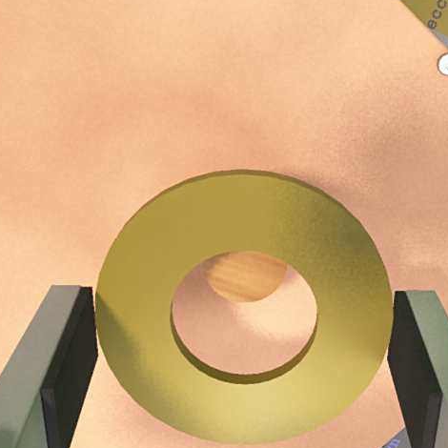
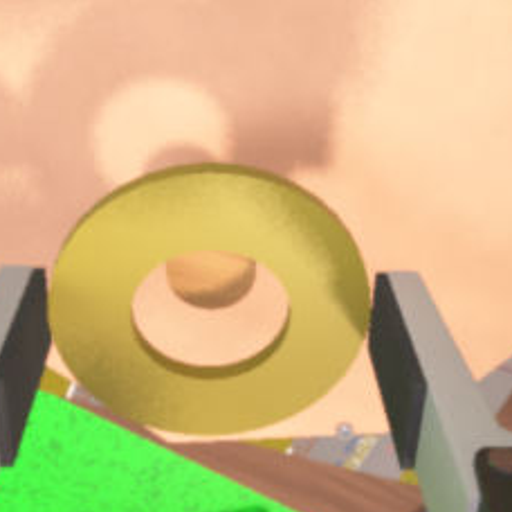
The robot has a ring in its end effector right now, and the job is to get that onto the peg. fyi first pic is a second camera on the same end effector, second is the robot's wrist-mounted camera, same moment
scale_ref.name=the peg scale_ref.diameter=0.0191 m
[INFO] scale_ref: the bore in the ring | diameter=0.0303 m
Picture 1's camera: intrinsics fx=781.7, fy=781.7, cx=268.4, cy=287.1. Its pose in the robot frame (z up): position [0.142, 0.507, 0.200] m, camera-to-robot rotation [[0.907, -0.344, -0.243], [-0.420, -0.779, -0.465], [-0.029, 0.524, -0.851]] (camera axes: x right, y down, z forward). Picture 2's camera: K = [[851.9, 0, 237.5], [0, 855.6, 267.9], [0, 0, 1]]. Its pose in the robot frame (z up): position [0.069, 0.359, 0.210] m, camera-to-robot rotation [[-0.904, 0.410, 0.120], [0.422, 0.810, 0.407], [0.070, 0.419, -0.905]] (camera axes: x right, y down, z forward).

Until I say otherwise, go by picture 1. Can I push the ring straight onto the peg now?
Yes. It's lined up and straight, so push it straight on.
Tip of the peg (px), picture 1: (245, 264)
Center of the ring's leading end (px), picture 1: (244, 311)
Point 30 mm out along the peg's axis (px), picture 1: (244, 322)
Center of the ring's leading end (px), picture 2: (210, 304)
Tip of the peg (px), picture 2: (211, 273)
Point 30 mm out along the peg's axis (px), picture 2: (209, 364)
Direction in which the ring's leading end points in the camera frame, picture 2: [-0.04, -0.55, 0.84]
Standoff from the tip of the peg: 17 mm
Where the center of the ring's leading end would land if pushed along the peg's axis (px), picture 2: (211, 258)
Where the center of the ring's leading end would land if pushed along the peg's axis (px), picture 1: (245, 280)
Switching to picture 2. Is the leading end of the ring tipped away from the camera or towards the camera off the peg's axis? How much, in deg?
0°
